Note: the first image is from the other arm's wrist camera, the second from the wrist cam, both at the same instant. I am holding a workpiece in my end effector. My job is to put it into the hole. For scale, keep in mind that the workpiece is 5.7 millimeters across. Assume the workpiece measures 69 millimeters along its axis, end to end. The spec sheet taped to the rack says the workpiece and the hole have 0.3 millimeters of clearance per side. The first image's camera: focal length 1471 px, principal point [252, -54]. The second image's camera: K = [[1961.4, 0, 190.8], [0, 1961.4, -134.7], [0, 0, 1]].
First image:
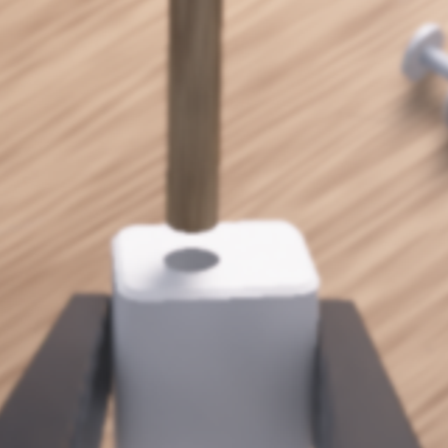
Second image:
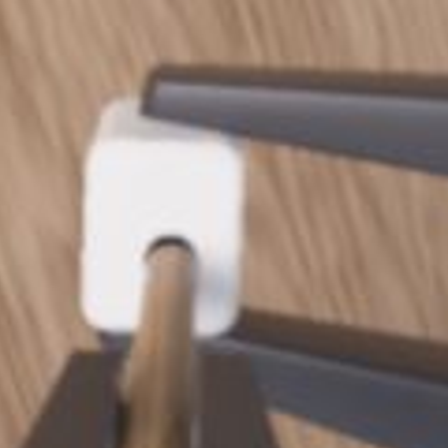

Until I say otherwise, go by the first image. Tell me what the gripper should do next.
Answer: It's lined up and straight, so push it straight in.
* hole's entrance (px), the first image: [192, 259]
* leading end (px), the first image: [192, 223]
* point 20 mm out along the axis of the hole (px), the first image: [194, 79]
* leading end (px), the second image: [171, 272]
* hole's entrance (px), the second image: [171, 261]
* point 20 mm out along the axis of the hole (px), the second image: [165, 316]
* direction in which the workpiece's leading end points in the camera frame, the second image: [0.01, -0.07, 1.00]
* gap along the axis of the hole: 0.42 cm
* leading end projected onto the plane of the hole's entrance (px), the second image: [172, 261]
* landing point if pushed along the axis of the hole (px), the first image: [191, 259]
